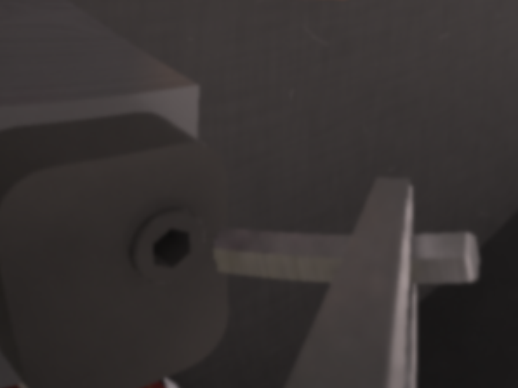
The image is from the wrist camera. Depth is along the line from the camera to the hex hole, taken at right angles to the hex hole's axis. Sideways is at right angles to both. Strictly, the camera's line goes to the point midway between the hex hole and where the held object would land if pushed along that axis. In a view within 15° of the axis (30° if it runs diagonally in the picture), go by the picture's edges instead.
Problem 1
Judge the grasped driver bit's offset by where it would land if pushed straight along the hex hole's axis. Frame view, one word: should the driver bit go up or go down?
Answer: down

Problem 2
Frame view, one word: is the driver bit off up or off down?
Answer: up

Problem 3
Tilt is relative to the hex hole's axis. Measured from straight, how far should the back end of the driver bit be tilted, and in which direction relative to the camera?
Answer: 2°, toward the camera

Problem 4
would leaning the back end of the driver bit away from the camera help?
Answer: no

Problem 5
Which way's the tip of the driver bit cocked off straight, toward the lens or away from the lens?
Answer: Toward

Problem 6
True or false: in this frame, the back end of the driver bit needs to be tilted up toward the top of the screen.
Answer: False

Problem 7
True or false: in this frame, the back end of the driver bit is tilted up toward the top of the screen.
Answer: True
